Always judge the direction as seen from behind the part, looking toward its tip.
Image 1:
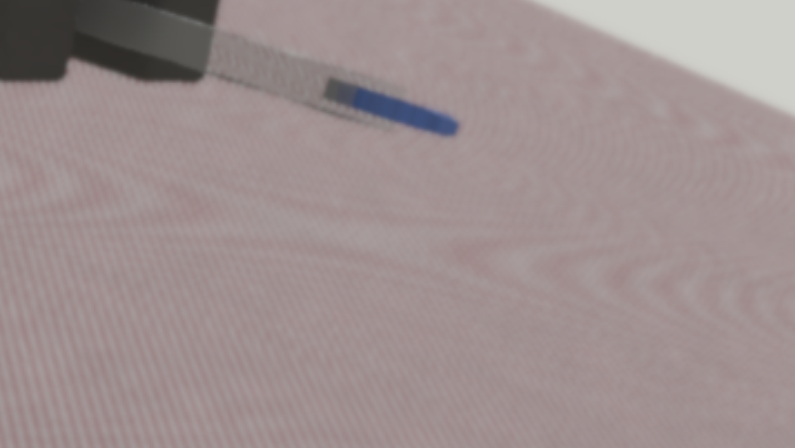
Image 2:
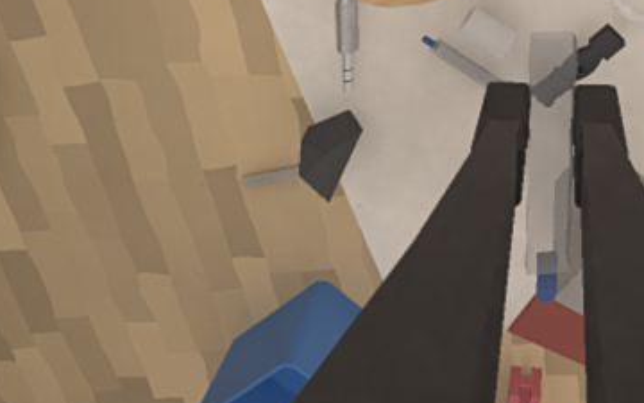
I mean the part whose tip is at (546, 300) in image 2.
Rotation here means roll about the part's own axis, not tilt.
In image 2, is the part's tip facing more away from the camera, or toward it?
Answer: away

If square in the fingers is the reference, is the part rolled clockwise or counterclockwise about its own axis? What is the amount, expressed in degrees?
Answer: 9.8° counterclockwise

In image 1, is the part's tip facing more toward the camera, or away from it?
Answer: toward
